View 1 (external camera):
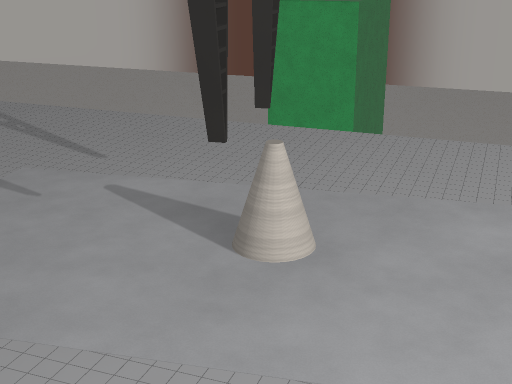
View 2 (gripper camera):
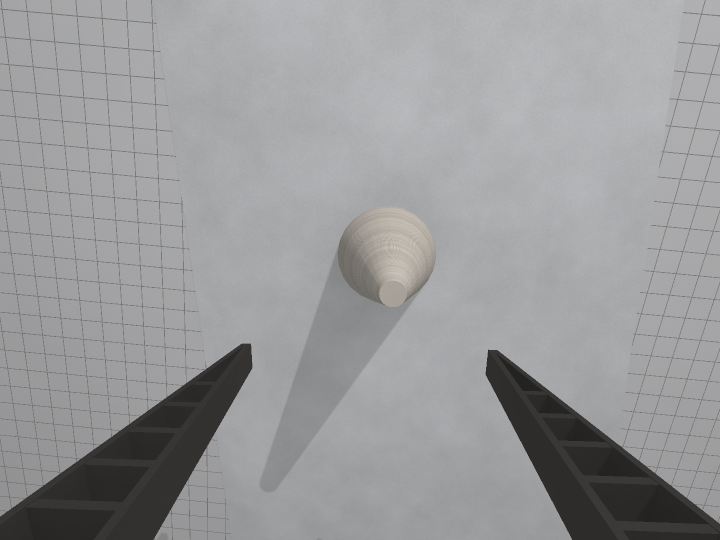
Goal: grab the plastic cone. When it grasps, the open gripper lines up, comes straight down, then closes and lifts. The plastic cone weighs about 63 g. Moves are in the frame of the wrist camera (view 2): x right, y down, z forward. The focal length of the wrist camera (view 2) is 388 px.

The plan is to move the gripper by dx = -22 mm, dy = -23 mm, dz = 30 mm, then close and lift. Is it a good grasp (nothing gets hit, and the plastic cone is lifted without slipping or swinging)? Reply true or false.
false

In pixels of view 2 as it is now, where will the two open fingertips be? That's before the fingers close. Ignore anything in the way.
(223, 292) and (418, 297)

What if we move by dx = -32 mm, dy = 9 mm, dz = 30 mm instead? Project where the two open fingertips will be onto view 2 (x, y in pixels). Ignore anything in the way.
(202, 361) and (396, 366)

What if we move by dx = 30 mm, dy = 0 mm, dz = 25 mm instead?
(332, 343) and (534, 348)

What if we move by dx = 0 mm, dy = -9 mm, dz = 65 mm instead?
(284, 313) and (448, 317)

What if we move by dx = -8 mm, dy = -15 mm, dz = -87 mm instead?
(57, 381) and (617, 397)

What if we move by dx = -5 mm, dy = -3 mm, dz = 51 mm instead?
(268, 327) and (443, 332)

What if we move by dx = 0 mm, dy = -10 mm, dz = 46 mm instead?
(276, 316) and (456, 321)

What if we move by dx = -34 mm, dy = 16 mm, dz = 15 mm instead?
(183, 384) and (395, 391)
